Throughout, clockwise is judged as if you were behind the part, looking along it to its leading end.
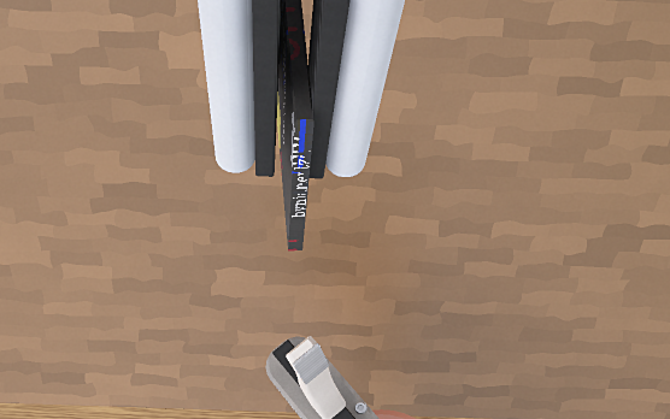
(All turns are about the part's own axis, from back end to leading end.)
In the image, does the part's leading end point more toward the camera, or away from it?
Away
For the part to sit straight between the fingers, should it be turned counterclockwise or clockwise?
Clockwise
